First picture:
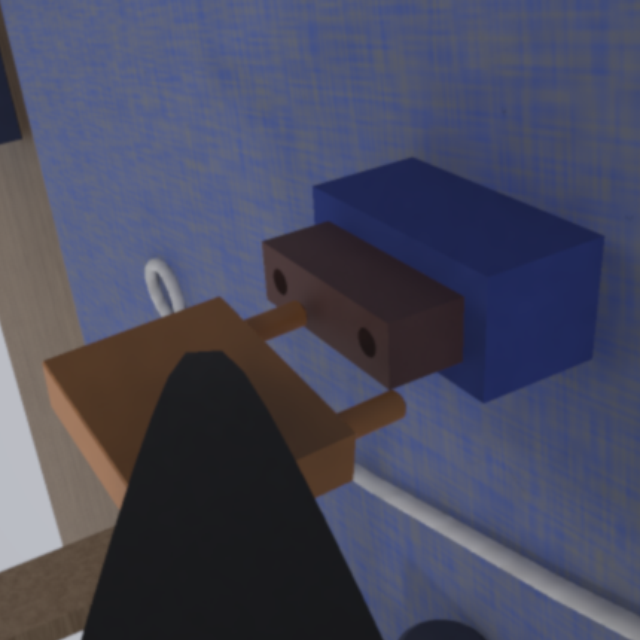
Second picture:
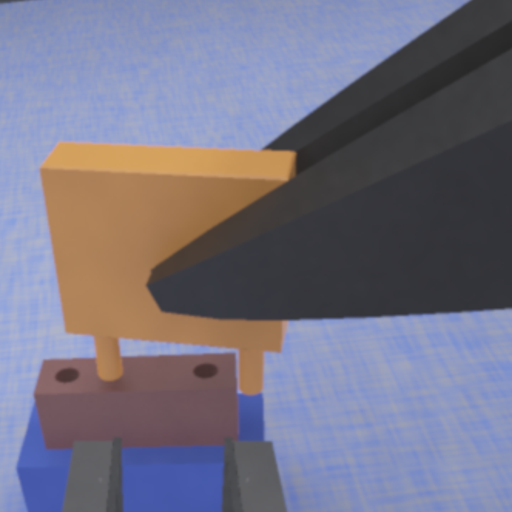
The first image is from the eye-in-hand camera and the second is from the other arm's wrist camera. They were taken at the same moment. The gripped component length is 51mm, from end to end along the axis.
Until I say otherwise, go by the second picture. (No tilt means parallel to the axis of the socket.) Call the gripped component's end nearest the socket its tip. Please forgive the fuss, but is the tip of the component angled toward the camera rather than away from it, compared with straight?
No
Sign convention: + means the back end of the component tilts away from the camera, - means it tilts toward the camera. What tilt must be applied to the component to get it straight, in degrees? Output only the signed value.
+2
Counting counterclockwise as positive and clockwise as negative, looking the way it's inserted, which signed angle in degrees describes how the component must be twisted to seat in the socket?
10°
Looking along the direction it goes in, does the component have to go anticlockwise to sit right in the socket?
Yes
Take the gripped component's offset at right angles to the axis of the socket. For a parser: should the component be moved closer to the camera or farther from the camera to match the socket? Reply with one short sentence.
It should be moved farther from the camera.
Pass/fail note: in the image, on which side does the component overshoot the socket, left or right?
Right
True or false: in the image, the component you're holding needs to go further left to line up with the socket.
True
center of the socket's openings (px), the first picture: (320, 310)
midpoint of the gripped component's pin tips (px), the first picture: (347, 355)
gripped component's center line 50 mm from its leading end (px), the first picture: (100, 457)
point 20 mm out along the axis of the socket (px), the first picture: (227, 342)
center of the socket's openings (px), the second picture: (135, 373)
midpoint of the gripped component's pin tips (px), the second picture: (179, 382)
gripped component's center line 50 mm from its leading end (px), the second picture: (167, 162)
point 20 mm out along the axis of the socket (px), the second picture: (125, 295)
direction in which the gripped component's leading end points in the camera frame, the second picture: [0.06, 0.74, 0.67]
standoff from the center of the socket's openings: 0.8 mm
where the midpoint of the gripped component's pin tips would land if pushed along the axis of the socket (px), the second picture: (179, 384)
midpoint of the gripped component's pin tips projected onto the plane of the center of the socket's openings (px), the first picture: (350, 353)
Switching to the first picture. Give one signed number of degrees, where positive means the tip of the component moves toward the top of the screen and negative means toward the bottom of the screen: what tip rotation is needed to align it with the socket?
-2
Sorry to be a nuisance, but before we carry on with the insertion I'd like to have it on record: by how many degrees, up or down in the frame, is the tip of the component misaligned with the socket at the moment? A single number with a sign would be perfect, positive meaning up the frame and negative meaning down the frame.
+2°
